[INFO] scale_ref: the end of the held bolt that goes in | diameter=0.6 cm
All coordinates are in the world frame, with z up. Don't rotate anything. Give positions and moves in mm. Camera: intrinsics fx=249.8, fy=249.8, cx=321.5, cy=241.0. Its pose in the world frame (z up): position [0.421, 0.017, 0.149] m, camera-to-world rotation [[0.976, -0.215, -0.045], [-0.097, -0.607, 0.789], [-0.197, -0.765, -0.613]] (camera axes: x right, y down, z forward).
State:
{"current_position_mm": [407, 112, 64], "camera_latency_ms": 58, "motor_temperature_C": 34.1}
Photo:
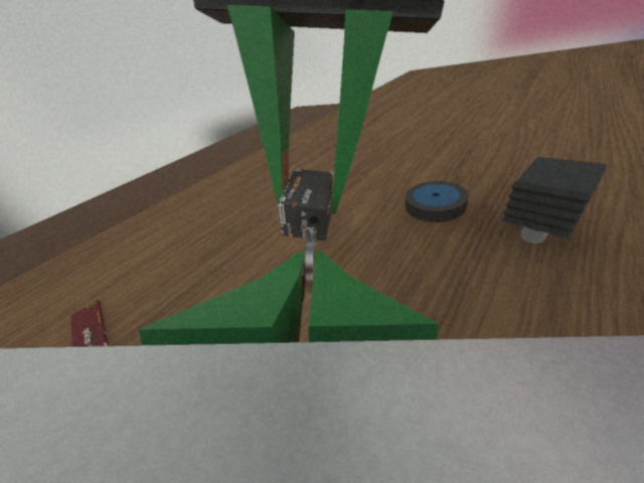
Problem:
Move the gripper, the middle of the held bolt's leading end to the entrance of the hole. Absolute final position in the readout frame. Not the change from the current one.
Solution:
[410, 121, 63]
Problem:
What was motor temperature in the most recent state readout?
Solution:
34.1 C
